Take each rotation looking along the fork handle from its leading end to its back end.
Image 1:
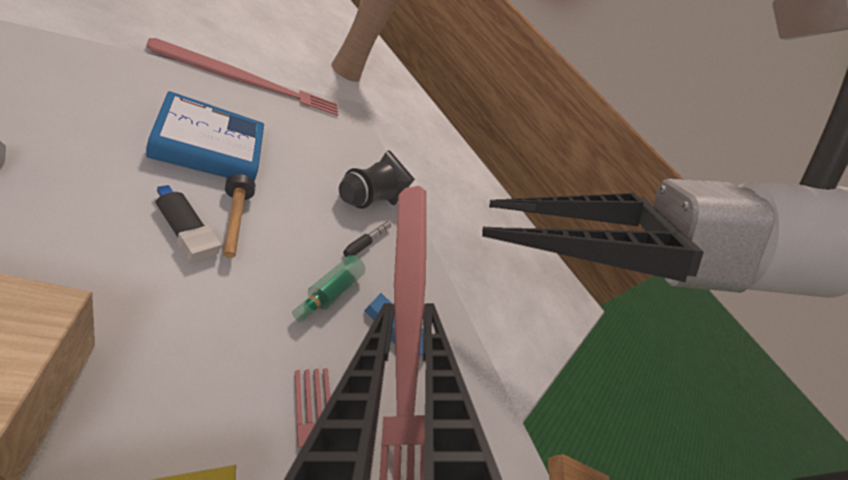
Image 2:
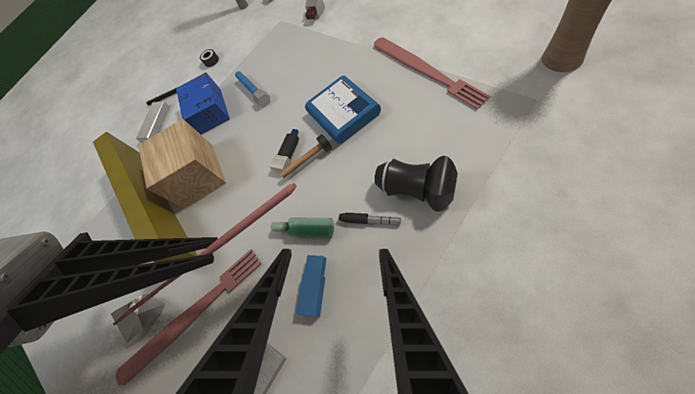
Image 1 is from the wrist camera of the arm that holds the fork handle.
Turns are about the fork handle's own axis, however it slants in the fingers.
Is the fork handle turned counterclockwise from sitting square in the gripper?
no

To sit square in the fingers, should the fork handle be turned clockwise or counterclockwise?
counterclockwise
